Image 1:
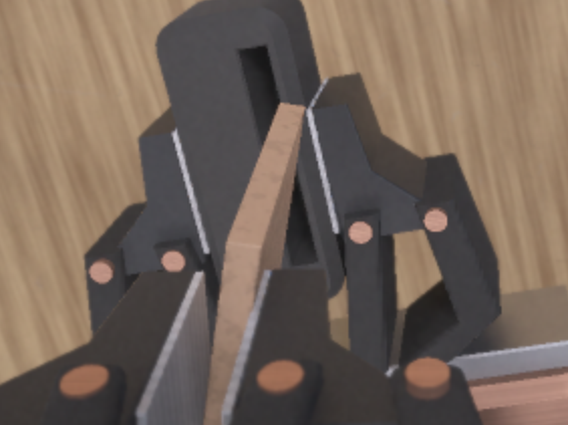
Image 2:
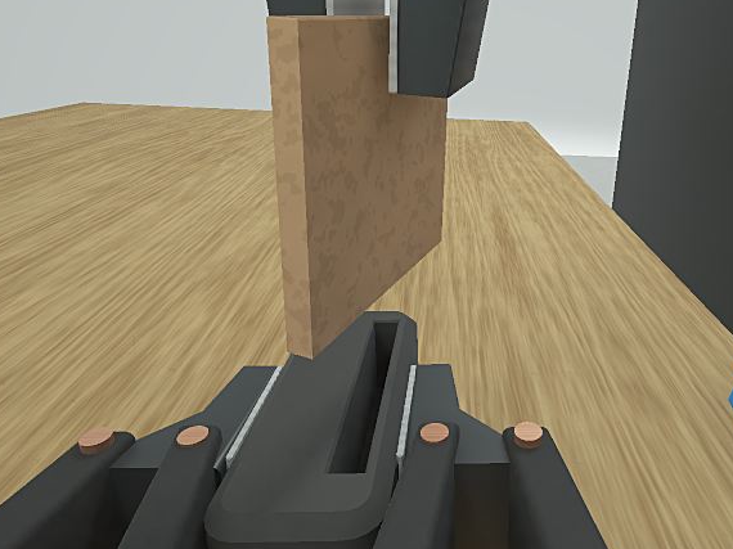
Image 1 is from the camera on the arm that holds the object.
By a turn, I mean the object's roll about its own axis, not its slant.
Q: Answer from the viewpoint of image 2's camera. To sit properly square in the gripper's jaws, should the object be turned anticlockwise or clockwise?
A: anticlockwise
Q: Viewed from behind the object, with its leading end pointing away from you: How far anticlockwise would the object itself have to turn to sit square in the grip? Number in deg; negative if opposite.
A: 10
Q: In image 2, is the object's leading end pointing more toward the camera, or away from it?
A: away
